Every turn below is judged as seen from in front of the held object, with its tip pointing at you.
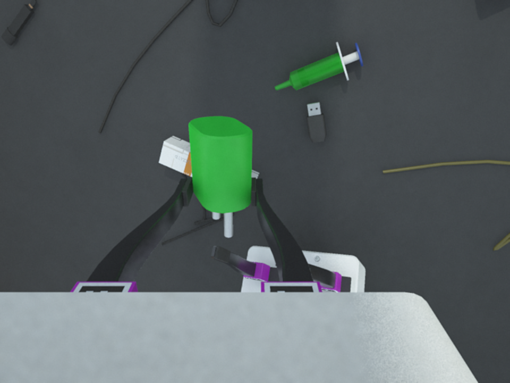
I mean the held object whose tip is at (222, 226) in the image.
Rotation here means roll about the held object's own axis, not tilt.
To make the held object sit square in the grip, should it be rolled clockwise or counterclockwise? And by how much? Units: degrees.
Counterclockwise, 25 degrees
